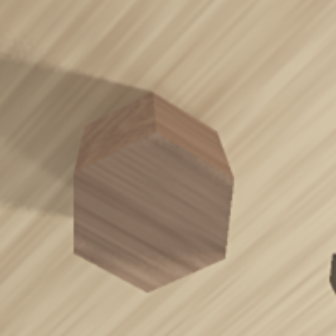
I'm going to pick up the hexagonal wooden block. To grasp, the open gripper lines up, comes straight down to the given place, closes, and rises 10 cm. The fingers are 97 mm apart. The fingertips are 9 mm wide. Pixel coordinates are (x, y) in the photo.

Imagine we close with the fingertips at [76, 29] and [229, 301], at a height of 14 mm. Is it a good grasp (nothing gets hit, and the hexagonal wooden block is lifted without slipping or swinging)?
Yes.
